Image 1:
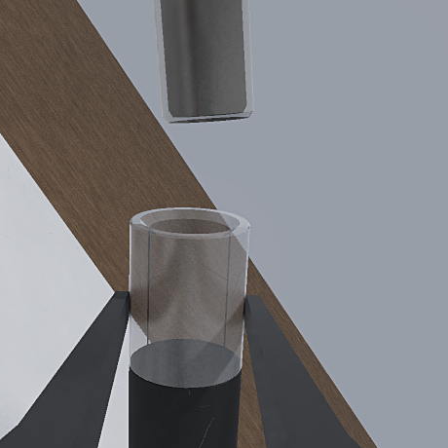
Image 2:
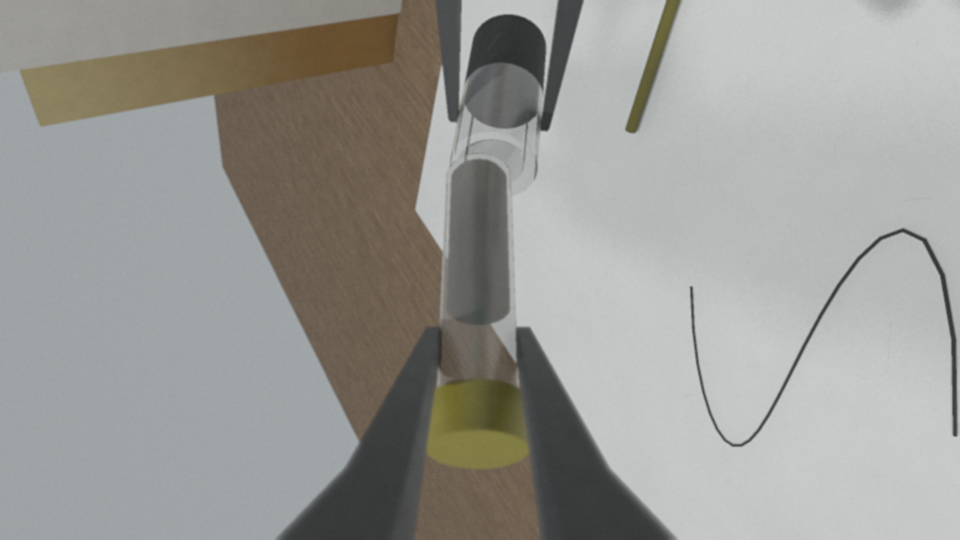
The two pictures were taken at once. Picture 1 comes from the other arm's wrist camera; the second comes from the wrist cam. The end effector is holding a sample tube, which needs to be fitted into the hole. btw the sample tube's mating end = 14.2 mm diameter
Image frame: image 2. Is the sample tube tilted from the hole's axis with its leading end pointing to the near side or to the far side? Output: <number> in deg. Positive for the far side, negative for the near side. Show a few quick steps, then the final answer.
Leading end at (478,173)
50 mm back along its center line: (478,382)
If it were straight, that would be at (449,371)
The difference has a component of 8.4 px to the far side
At about 2.94 px/mm, that's 8.4 / 2.94 = 2.9 mm
Its rear end leans asin(2.9 / 50) = 3° that way, so its leading end points to the near side
Answer: -3

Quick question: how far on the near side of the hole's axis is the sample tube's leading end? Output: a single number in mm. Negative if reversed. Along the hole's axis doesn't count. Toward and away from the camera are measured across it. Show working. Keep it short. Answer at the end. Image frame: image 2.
Image 2: leading end at (478,173), hole at (493,167)
Image 1: leading end at (208,120), hole at (189,220)
Let g be the gap along the axis, d the offset away from image 2's camera, and s the offset to the right in image 2
s ≈ -3.2 mm
In image 2 it looks 1.7 mm out along the axis: 0.68 g + 0.74 d + 0.01 s = 1.7
In image 1 it looks 15.7 mm out along the axis: 0.97 g + 0.24 d + 0.01 s = 15.7
Solving: g = 20.2 mm, d = -16.3 mm
Answer: 16.3

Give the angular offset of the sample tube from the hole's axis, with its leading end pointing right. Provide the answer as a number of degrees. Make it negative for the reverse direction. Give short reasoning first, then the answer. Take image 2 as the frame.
Leading end at (478,173)
50 mm back along its center line: (478,382)
If it were straight, that would be at (449,371)
The difference has a component of 29.7 px right
At about 5.72 px/mm, that's 29.7 / 5.72 = 5.2 mm
Its rear end leans asin(5.2 / 50) = 6° that way, so its leading end points left
Answer: -6
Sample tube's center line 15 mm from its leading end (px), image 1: (202,18)
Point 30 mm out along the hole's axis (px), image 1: (195,52)
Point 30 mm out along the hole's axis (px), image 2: (481,257)
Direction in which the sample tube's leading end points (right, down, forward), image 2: [0.00, -0.81, 0.58]
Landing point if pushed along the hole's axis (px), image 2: (487,114)
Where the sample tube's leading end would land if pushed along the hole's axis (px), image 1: (203,245)
